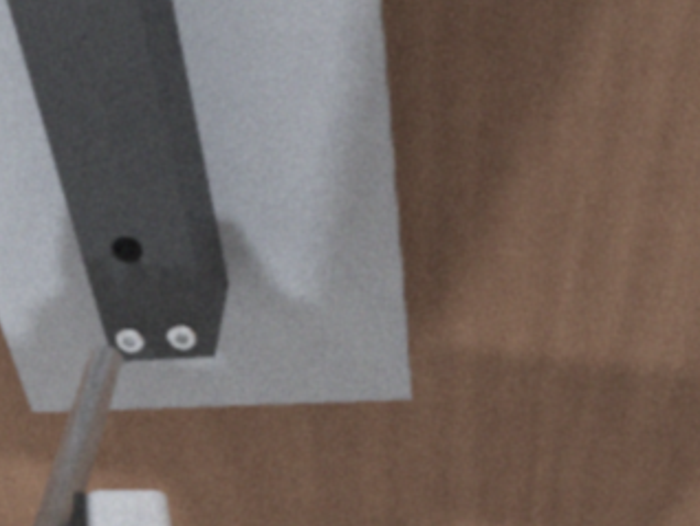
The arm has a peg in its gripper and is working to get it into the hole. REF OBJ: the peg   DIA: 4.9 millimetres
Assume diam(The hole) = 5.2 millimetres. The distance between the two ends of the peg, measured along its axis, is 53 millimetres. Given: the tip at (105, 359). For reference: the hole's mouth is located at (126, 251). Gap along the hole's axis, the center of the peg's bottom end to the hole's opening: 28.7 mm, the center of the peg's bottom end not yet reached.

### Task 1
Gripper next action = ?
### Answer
Shift the peg 0.0021 m to the left and 0.0014 m away from the viewer. Then guide it straight in.
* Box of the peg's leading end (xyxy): [88, 345, 122, 372]
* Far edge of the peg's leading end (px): (101, 371)
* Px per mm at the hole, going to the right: 6.1
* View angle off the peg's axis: 41.5 degrees
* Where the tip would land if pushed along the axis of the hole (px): (141, 248)
